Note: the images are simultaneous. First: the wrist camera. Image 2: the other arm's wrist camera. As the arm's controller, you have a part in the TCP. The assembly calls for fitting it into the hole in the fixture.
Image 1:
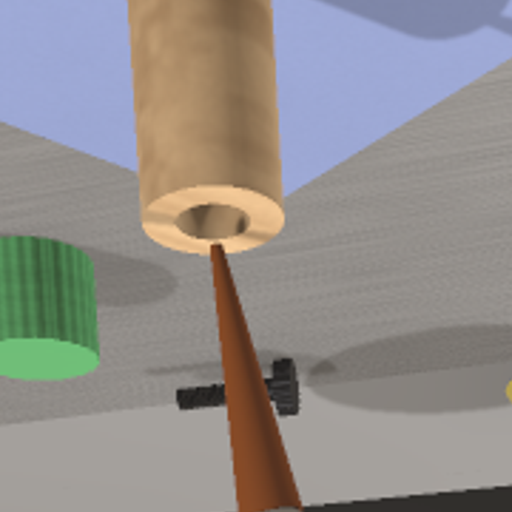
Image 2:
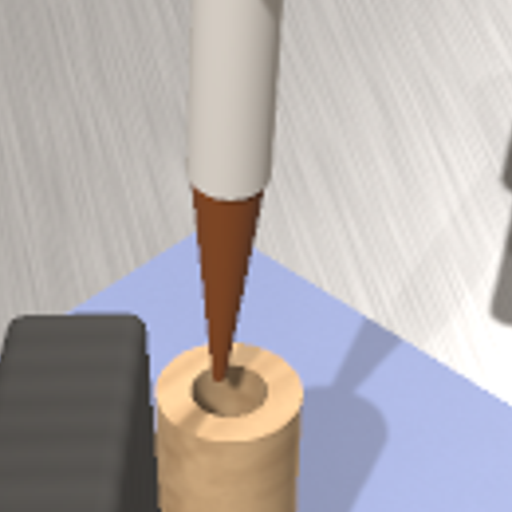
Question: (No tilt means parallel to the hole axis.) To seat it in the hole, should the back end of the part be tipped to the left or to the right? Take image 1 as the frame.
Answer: left
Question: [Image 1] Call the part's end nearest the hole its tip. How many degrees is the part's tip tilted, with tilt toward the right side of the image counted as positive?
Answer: -8.2°
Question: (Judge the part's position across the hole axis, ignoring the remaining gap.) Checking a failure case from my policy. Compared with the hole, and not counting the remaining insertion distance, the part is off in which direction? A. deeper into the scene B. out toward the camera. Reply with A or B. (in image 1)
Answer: A
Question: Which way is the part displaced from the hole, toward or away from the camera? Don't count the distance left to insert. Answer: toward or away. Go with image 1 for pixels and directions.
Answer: away
